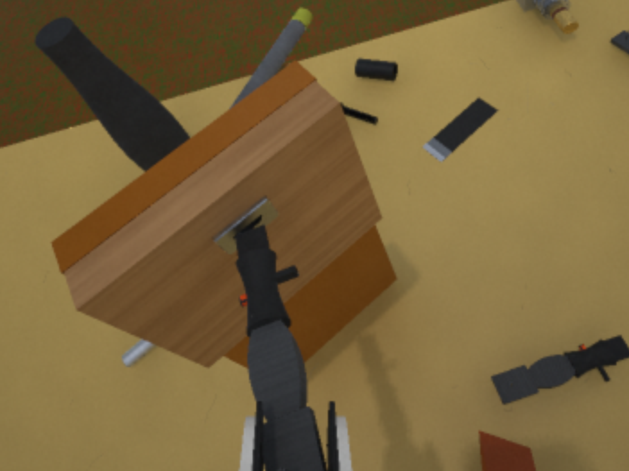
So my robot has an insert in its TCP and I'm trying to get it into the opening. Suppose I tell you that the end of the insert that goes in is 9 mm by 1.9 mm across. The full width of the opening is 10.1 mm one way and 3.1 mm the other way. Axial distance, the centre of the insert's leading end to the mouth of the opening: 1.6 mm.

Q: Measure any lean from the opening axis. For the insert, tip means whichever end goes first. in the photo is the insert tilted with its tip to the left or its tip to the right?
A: right
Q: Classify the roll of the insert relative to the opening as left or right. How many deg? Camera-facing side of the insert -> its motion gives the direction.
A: Right, 2.1°
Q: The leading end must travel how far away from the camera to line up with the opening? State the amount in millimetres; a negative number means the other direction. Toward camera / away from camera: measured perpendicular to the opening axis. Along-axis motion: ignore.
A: 0.6
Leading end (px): (250, 231)
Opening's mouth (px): (248, 228)
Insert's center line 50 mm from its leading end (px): (290, 442)
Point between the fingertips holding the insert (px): (295, 423)
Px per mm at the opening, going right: 3.7
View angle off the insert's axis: 57.1°
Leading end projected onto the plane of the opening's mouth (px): (247, 227)
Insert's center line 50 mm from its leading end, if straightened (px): (367, 400)
